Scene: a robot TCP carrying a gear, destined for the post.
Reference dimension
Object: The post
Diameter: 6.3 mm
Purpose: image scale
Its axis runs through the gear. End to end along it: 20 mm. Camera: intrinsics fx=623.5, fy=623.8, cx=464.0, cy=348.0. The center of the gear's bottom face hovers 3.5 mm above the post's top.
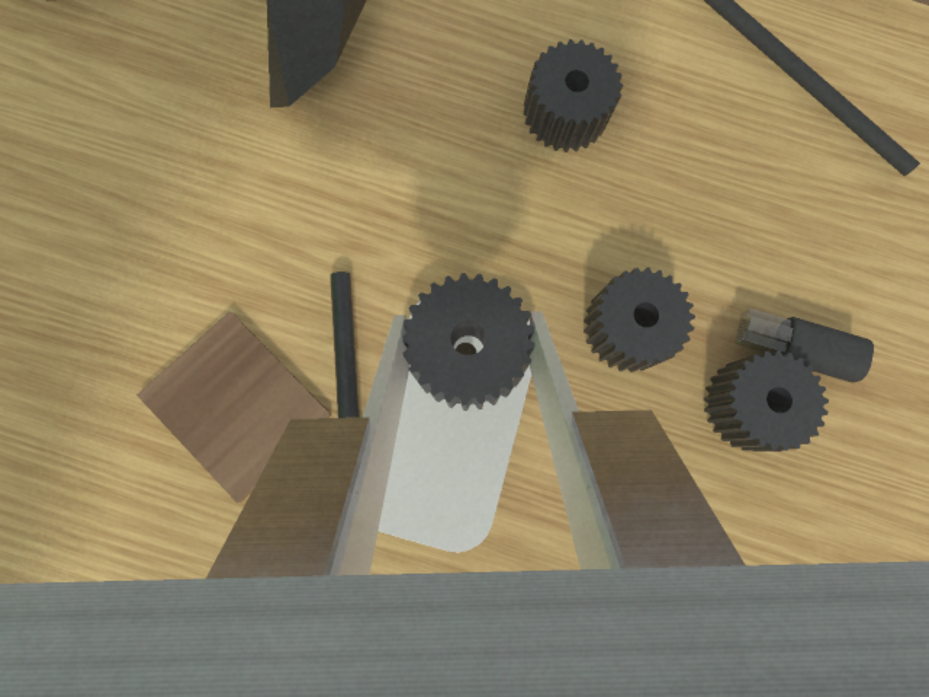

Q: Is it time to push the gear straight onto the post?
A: Not yet. Tilt the gear's top 3.0° to the right, pivoting on its leading end. Then guide it straight on.
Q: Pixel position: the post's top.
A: (465, 353)
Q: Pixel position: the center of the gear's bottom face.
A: (468, 351)
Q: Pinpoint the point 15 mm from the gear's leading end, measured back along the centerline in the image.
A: (468, 341)
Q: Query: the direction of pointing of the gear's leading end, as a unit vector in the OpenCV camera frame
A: [0.01, 0.16, 0.99]
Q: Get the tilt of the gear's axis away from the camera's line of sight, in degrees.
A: 9.2
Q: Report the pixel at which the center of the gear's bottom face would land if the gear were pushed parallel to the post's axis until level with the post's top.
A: (468, 353)
